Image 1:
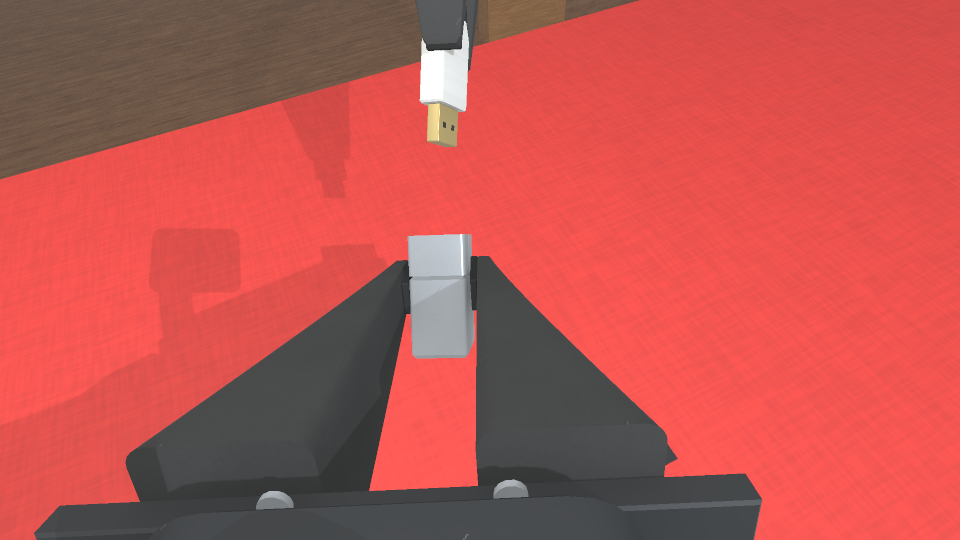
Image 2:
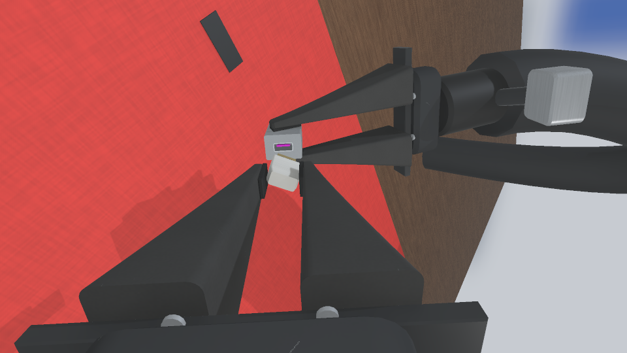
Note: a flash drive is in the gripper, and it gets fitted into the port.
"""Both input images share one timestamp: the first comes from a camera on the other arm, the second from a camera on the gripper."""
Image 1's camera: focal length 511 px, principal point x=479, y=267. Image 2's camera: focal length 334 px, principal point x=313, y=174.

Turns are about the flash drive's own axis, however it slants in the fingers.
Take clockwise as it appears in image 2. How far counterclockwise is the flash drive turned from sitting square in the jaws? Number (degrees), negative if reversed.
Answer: -23
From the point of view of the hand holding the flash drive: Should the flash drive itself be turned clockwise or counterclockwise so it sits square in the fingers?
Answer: Counterclockwise
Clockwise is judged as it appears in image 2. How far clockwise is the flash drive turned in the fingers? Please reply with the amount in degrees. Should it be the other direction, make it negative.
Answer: 23
